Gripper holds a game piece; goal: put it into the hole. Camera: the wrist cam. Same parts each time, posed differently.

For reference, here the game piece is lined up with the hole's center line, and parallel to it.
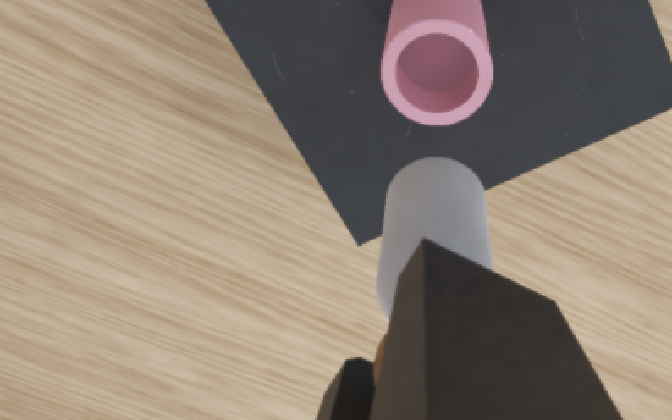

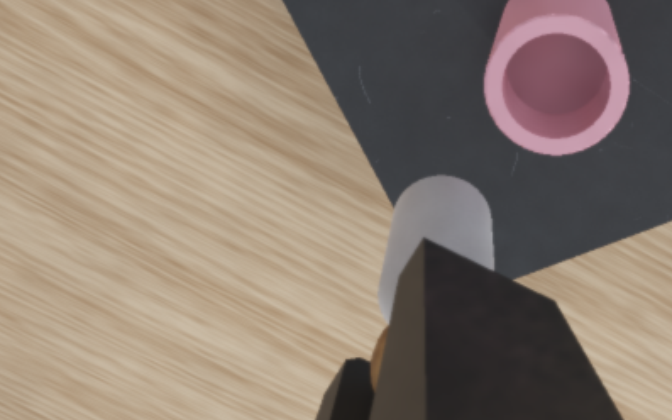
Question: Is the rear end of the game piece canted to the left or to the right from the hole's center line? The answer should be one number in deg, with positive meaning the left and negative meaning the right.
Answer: -5
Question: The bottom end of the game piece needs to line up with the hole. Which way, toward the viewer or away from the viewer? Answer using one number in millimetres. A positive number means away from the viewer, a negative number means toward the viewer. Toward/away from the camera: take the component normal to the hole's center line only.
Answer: -20.1

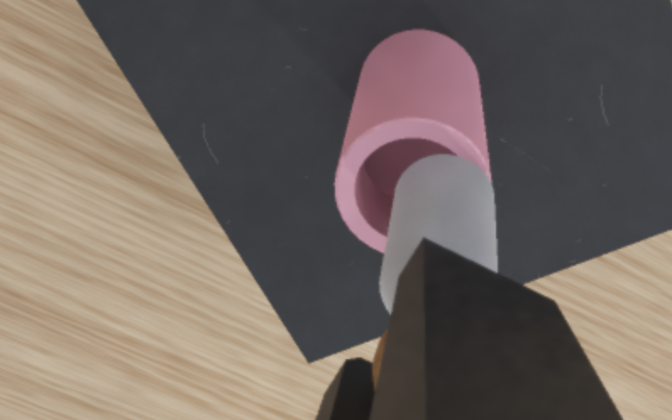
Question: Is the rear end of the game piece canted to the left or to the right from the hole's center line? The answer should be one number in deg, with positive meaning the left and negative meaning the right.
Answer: 2
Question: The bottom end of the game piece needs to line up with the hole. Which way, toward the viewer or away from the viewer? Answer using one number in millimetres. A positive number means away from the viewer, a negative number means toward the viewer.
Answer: -0.7

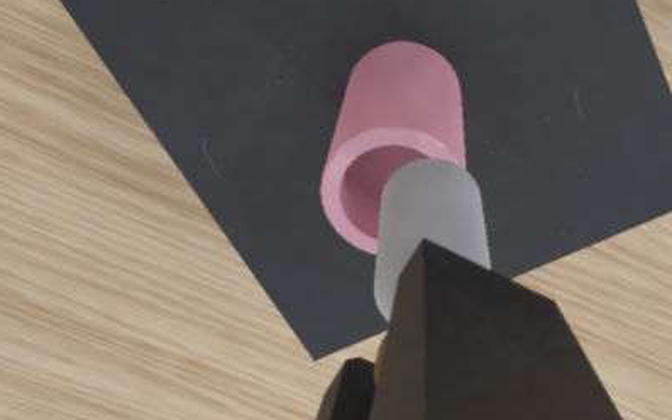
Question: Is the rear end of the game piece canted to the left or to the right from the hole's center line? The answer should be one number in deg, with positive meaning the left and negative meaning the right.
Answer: -1
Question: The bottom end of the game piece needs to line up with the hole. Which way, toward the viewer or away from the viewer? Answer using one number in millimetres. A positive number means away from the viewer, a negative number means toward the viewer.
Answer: 4.4

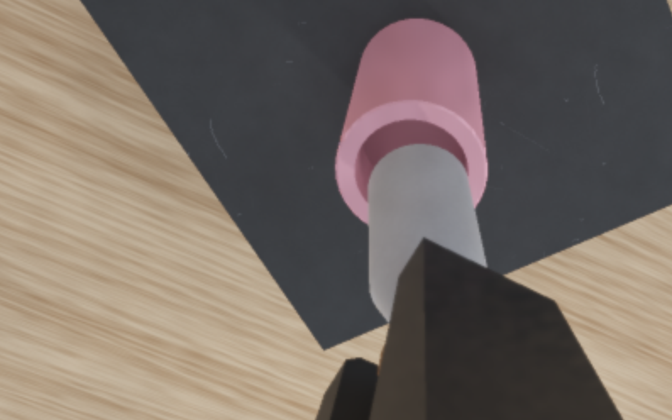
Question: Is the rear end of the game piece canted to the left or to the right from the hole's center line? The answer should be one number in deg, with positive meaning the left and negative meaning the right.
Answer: -5
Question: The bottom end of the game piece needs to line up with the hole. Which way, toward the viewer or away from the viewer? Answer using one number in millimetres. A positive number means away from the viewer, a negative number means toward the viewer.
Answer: 0.7

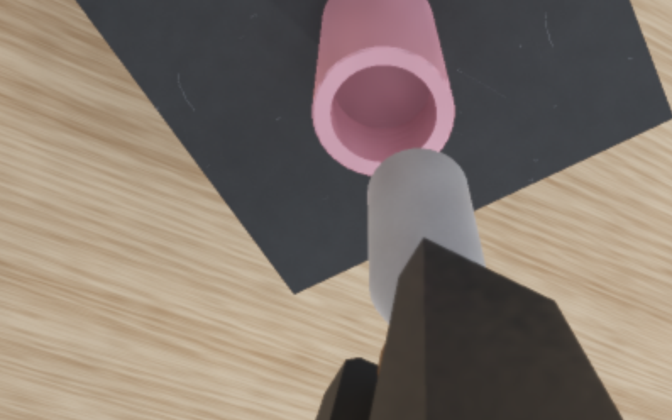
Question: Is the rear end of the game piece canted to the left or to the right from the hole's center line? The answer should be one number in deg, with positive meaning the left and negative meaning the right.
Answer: 0
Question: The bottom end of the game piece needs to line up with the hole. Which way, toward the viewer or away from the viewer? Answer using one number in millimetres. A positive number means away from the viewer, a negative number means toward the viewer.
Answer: -4.1
